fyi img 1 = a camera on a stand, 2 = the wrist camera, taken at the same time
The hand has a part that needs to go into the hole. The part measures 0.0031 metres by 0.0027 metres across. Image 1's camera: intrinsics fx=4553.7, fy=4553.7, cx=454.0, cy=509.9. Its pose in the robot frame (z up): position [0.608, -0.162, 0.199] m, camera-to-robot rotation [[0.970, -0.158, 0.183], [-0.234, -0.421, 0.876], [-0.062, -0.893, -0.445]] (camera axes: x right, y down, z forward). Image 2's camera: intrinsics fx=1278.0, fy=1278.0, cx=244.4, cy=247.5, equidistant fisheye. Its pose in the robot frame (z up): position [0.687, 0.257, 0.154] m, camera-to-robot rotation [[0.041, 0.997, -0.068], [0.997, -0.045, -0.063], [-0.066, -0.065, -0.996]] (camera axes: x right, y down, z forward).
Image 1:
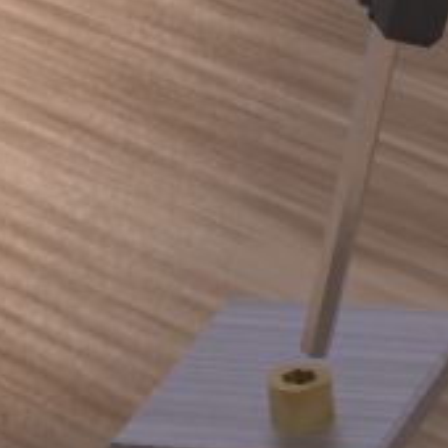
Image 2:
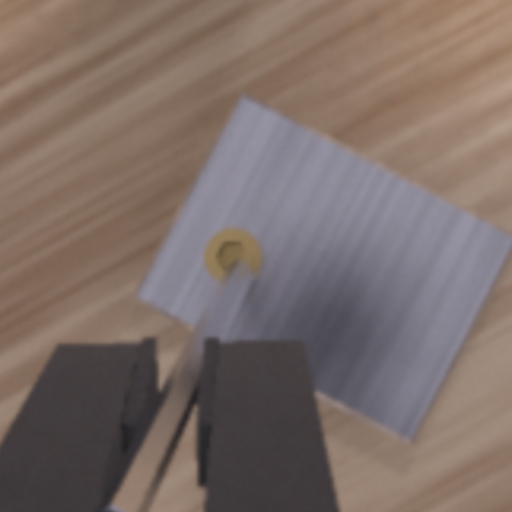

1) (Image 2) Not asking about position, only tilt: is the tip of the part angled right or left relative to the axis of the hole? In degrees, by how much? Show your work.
Tip at (240, 271)
50 mm back along its center line: (166, 421)
If it were straight, that would be at (193, 240)
The difference has a component of 29.9 px left
At about 13.38 px/mm, that's 29.9 / 13.38 = 2.2 mm
Its tail end leans asin(2.2 / 50) = 3° that way, so its tip points right
Answer: right, 3 degrees
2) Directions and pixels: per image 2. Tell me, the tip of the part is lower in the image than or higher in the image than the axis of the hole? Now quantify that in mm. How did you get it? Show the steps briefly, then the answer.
Tip at (240, 271), hole at (232, 256)
Gap along the axis ≈ 1.9 mm
Pushed straight in, it lands at (241, 272)
Its miss has a component of 16.0 px down in the image
Scale that way ≈ 8.75 px/mm
Offset = 16.0 / 8.75 = 1.8 mm
Answer: lower, 1.8 mm
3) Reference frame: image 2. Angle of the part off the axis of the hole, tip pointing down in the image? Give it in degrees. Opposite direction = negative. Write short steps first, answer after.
Tip at (240, 271)
50 mm back along its center line: (166, 421)
If it were straight, that would be at (193, 240)
The difference has a component of 182.1 px down in the image
At about 13.47 px/mm, that's 182.1 / 13.47 = 13.5 mm
Its tail end leans asin(13.5 / 50) = 16° that way, so its tip points up in the image
Answer: -16
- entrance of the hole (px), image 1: (299, 376)
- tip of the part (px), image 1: (314, 353)
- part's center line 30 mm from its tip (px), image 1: (376, 77)
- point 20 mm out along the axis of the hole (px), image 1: (283, 192)
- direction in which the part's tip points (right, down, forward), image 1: [-0.21, 0.88, 0.43]
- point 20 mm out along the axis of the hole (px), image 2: (217, 244)
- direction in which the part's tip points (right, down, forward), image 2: [0.11, -0.21, 0.97]
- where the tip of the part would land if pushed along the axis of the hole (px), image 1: (315, 370)
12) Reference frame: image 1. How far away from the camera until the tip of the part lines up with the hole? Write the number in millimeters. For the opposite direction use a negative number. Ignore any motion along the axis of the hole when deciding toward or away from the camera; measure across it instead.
-1.2
